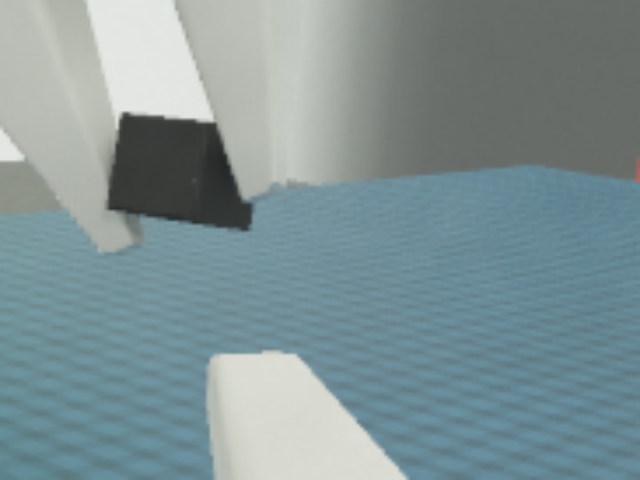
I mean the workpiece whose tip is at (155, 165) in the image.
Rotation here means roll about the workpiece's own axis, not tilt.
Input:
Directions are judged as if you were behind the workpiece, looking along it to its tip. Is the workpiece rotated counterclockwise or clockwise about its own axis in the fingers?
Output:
Counterclockwise
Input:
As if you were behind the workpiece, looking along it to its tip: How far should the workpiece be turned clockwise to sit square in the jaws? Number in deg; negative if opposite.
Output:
27.6
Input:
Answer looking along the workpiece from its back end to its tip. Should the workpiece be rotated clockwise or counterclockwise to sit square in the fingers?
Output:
Clockwise
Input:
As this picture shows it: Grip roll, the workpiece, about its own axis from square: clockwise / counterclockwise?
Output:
Clockwise
